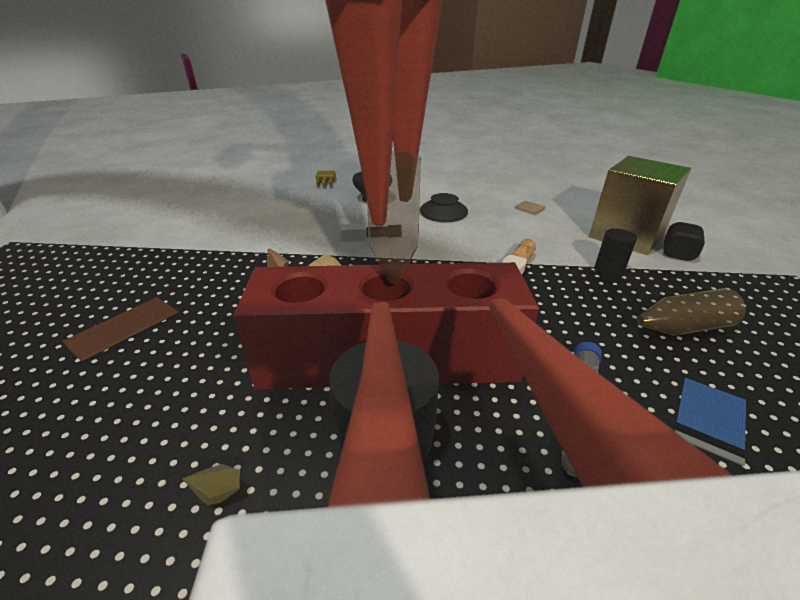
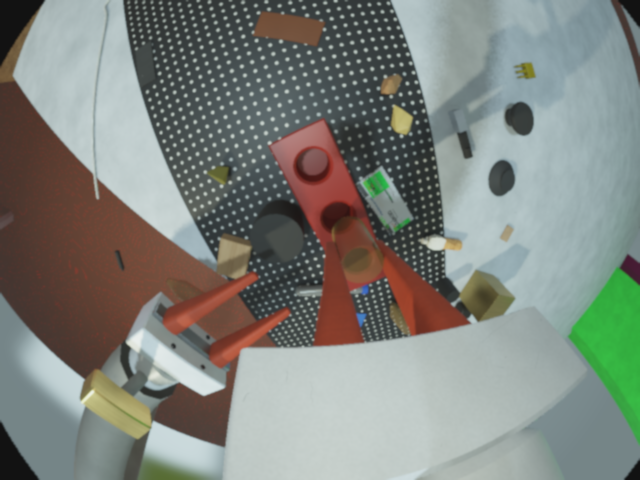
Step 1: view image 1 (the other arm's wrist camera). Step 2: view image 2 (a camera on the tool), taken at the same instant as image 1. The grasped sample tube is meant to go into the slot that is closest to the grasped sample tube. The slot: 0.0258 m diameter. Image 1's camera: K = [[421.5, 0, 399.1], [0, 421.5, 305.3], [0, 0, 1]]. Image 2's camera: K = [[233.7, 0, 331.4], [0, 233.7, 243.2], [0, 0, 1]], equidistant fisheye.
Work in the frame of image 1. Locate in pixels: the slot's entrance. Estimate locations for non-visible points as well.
(386, 284)

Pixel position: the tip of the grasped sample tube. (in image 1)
(394, 281)

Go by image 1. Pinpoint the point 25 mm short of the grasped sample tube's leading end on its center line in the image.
(393, 239)

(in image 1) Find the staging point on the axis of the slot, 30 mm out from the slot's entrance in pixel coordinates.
(385, 233)

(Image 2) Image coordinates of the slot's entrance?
(338, 217)

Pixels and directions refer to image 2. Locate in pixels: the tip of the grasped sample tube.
(344, 220)

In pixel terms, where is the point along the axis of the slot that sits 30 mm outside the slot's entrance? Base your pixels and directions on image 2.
(344, 234)

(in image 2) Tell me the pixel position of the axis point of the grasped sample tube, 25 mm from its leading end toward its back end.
(349, 234)

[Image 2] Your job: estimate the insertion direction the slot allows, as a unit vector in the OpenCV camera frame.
[-0.10, -0.47, 0.88]

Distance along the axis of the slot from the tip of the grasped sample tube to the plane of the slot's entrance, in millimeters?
0 mm

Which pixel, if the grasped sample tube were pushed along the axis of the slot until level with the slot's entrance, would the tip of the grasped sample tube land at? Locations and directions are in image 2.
(344, 220)

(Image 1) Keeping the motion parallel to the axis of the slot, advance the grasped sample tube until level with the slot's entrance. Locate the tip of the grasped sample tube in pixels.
(394, 281)

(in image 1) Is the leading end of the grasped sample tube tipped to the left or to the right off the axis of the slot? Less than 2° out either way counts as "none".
none

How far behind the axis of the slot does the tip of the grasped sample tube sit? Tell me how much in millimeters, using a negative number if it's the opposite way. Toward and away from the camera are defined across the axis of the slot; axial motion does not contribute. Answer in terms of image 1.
+3

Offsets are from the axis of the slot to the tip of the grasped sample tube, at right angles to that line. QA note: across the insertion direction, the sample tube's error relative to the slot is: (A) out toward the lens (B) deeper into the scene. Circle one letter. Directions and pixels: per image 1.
B

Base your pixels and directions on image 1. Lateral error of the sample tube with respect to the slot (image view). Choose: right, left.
Right

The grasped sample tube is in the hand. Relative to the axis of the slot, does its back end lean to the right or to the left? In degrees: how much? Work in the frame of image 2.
right, 1°

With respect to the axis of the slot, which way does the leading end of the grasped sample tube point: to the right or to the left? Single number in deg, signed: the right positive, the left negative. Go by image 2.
-1
